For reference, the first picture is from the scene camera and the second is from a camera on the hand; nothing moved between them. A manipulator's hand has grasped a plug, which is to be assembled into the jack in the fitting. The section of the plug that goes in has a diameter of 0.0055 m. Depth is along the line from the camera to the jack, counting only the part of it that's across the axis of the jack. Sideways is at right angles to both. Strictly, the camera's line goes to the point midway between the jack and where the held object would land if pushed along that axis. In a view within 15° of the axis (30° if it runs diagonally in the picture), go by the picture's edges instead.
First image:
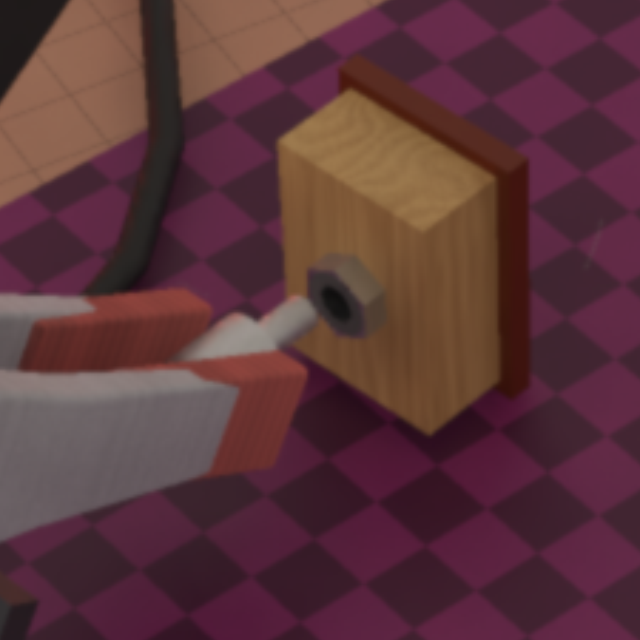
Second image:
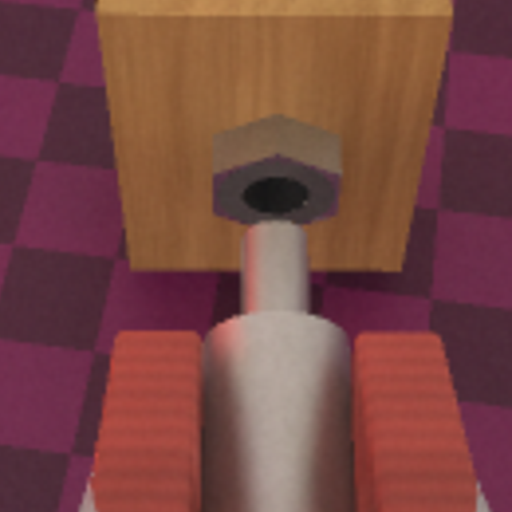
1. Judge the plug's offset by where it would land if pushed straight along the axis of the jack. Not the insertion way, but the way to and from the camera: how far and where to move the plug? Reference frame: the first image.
2 mm farther from the camera

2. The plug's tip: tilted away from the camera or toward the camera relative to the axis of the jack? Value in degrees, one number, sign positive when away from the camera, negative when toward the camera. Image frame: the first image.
0.0

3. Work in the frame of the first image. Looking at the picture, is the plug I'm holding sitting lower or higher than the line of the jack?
higher
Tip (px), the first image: (308, 308)
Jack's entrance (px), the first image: (336, 303)
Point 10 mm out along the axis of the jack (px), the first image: (286, 340)
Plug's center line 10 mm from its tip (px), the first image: (258, 345)
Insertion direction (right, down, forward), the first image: [0.67, -0.52, 0.53]
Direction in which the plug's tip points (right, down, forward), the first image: [0.67, -0.52, 0.53]
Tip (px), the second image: (275, 230)
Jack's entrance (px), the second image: (276, 195)
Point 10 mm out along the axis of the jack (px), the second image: (277, 293)
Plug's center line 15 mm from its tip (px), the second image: (276, 391)
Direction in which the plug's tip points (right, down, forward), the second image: [0.01, -0.84, 0.55]
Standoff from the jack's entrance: 5 mm
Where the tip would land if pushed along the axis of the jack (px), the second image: (274, 178)
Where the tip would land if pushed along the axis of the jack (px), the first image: (334, 289)
